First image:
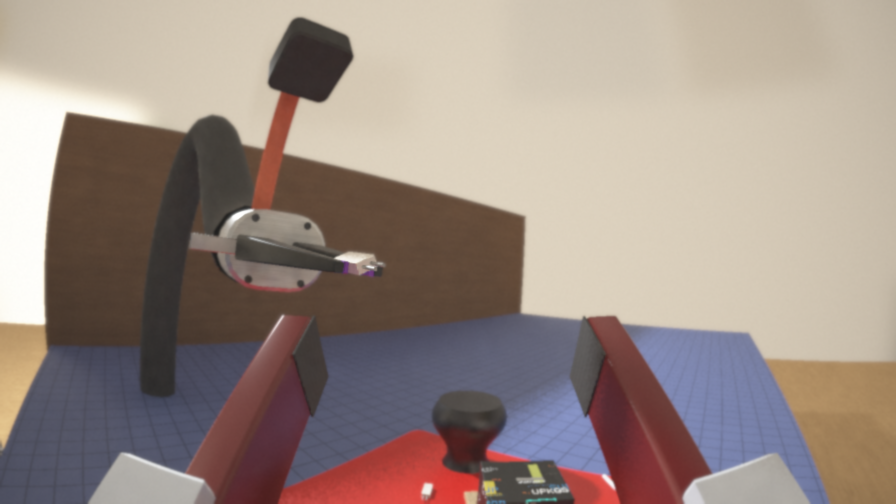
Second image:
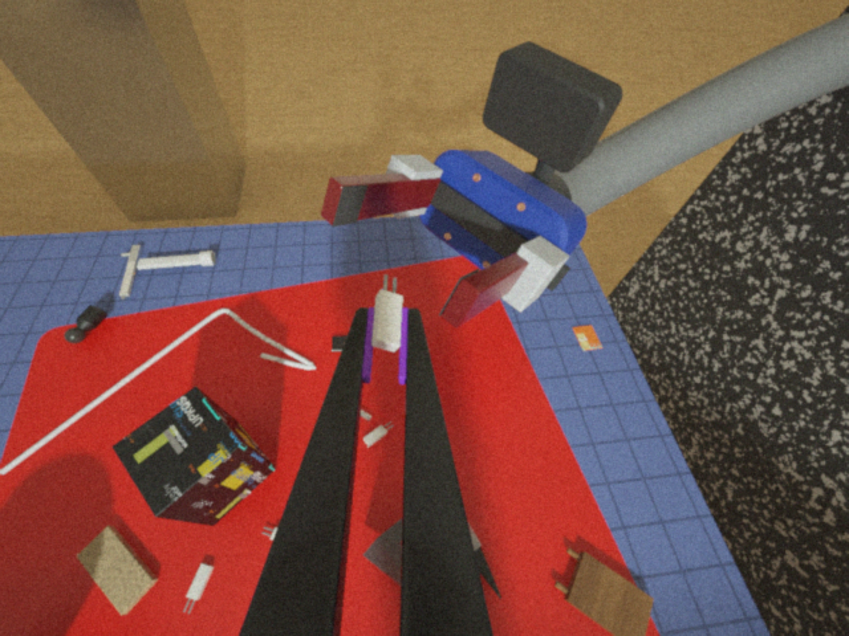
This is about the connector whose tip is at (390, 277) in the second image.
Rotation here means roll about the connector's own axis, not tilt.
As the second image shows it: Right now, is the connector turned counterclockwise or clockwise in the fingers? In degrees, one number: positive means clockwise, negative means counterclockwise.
27

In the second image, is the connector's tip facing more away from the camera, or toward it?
Away
